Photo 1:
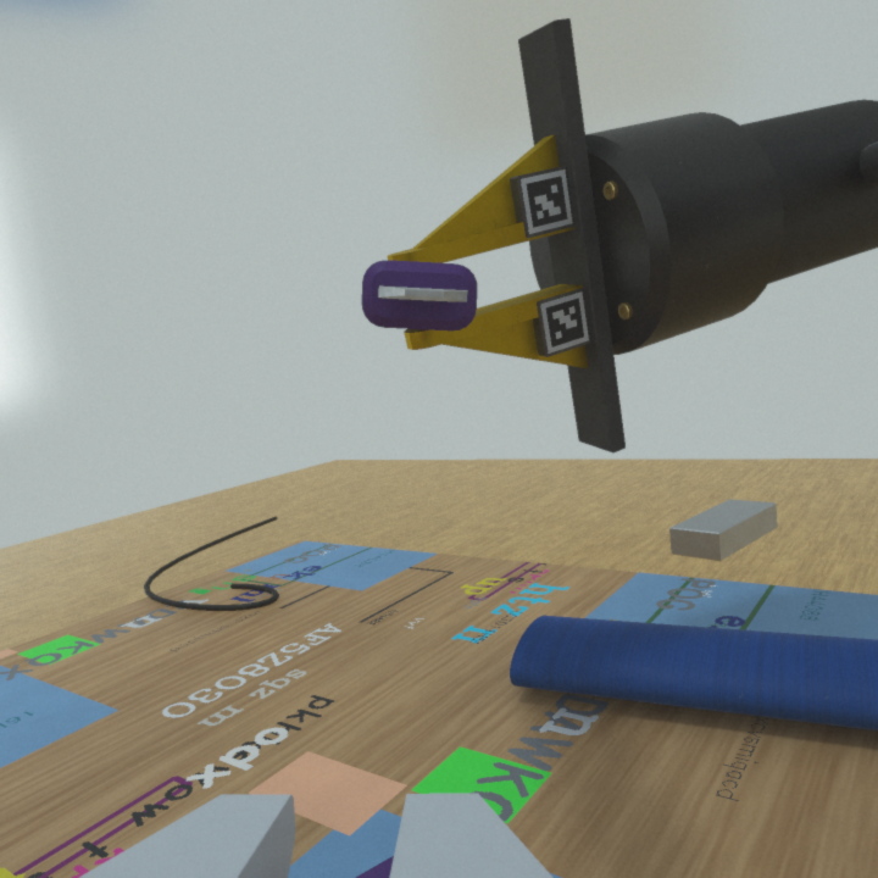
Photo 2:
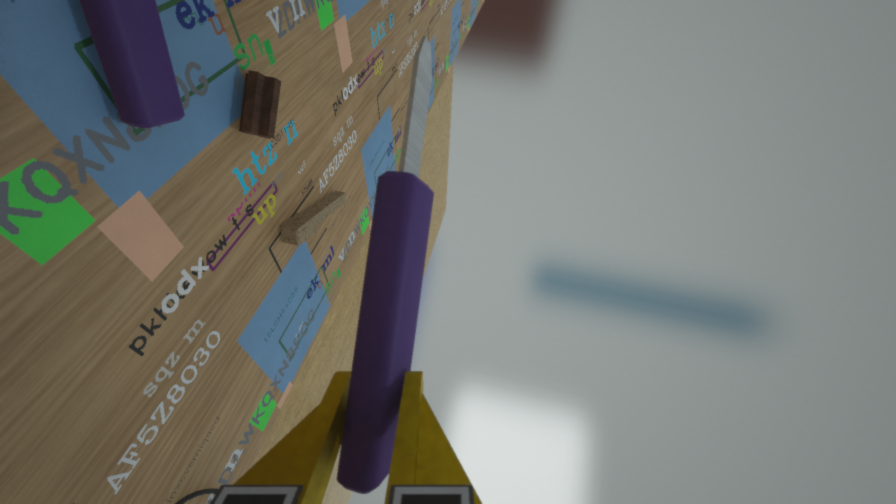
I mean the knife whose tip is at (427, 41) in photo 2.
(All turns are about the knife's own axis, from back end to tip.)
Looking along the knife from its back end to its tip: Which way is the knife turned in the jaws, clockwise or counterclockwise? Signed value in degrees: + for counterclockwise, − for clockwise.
15
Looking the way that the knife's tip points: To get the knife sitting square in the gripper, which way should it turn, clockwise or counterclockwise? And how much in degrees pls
15° clockwise
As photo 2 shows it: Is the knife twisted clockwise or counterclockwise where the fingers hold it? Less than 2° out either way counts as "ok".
counterclockwise
